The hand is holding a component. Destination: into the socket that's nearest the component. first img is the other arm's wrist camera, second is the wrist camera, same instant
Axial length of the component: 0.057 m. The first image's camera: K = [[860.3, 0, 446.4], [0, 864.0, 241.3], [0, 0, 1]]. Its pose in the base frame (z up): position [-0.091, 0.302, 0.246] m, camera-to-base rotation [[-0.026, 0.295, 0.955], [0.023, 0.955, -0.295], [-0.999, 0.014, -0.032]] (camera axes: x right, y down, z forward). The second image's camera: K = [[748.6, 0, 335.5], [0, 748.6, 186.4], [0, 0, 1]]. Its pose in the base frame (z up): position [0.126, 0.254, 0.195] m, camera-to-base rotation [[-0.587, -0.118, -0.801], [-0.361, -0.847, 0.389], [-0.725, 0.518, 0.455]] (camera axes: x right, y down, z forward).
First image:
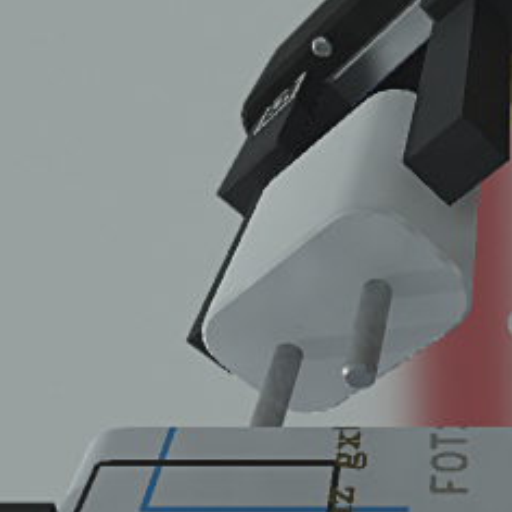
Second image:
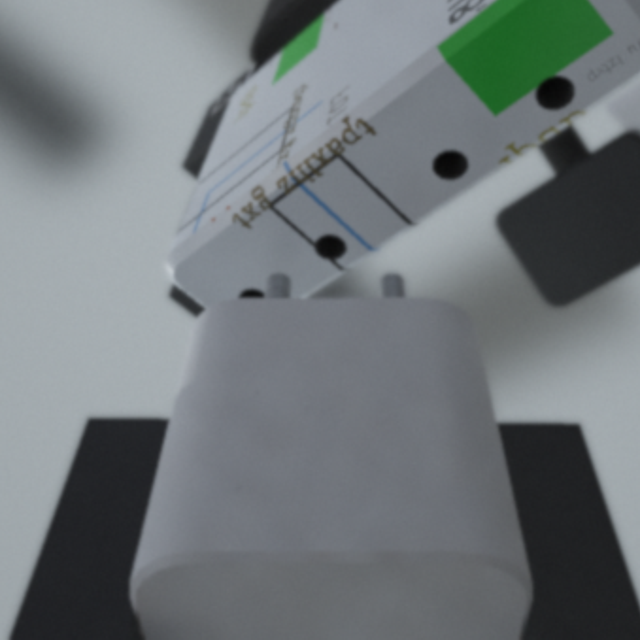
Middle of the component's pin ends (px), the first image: [307, 412]
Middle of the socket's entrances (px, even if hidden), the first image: [248, 454]
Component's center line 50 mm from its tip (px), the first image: [363, 207]
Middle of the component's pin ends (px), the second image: [335, 280]
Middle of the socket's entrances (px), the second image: [290, 274]
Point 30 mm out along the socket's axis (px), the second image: [264, 413]
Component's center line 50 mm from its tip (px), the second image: [332, 567]
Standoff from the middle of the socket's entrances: 4 mm
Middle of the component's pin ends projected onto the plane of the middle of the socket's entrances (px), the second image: [336, 266]
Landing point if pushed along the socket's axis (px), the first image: [303, 433]
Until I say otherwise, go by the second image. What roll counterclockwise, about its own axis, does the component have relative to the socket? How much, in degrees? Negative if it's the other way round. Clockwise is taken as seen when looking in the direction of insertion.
-42.2
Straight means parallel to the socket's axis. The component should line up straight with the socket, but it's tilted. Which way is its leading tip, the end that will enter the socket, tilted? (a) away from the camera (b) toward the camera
a
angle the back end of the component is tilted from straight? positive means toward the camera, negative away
+2.0°
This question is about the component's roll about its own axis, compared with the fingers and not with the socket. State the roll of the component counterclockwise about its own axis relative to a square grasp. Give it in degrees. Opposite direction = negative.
1.1
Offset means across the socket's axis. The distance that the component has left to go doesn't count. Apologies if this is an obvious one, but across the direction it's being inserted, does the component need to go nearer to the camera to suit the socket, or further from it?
further
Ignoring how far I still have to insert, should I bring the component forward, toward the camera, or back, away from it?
I should bring it back.
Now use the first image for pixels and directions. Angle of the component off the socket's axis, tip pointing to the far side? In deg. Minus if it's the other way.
2.4
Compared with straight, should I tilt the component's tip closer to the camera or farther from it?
Closer to the camera.
